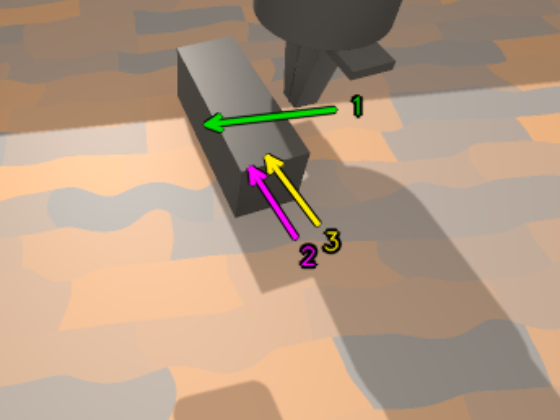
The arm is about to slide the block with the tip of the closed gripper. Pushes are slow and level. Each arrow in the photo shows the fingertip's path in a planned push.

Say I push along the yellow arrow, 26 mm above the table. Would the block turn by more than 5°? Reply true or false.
false
